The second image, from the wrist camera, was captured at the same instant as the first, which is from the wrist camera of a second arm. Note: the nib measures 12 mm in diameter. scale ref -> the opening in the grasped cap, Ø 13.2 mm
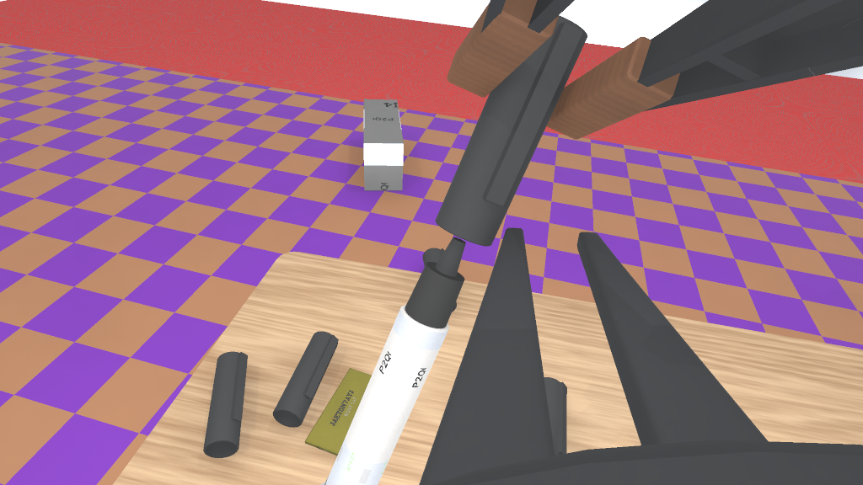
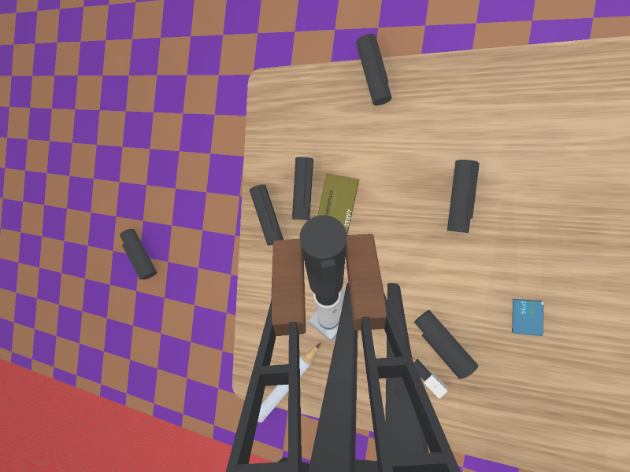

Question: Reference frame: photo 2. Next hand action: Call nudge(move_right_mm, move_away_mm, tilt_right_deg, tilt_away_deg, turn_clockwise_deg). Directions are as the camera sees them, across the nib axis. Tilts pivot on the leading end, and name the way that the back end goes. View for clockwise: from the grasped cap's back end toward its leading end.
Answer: nudge(0.0, 0.4, 0, 0, 0)
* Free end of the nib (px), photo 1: [459, 240]
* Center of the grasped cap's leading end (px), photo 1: [463, 233]
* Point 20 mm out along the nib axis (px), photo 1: [491, 166]
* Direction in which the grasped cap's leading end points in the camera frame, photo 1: [-0.39, 0.90, 0.22]
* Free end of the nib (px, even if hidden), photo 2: [326, 281]
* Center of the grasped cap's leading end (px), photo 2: [326, 281]
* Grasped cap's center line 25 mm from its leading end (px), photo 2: [324, 263]
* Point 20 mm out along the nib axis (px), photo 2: [325, 268]
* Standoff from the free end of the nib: 2.1 mm
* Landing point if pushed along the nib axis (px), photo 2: [326, 282]
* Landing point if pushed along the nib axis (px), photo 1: [459, 240]
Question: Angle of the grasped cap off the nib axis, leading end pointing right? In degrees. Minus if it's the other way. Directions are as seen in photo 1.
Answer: 0
